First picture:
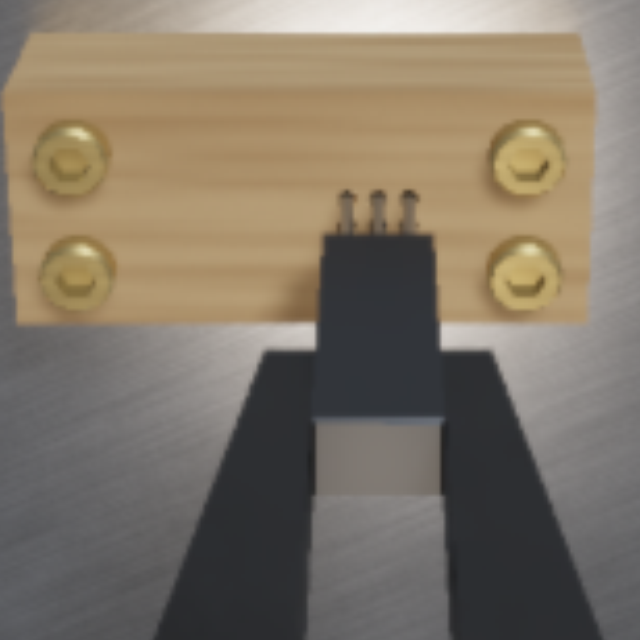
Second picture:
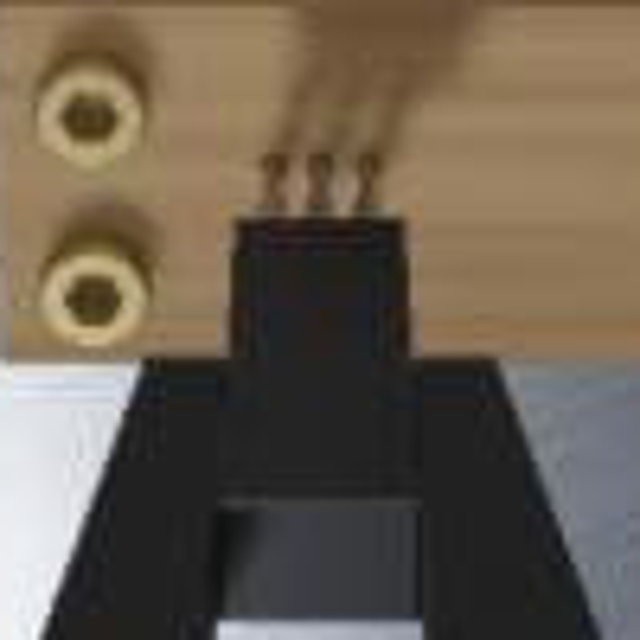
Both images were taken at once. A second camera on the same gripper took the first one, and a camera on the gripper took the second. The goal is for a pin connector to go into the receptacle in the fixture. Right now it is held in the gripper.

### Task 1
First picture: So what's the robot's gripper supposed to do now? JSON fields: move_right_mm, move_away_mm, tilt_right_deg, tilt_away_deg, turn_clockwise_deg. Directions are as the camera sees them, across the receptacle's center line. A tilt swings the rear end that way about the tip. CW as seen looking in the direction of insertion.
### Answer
{"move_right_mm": -0.1, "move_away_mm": 0.0, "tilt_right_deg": 0, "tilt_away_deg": 0, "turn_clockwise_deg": 0}
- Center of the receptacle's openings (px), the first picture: [377, 213]
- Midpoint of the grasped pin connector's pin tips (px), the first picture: [378, 214]
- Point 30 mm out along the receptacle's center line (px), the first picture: [377, 482]
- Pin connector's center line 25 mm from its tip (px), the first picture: [378, 427]
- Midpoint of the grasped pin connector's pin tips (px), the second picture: [319, 188]
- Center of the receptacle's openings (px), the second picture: [320, 187]
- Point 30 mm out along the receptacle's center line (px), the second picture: [320, 598]
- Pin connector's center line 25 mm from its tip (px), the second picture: [320, 516]
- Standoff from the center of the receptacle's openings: 0.2 mm
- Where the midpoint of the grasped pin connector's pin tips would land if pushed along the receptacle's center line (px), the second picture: [319, 187]
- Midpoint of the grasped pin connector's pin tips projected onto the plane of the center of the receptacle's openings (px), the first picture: [378, 213]
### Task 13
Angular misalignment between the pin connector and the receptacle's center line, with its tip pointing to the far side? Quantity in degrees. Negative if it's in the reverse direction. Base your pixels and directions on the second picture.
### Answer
0.0
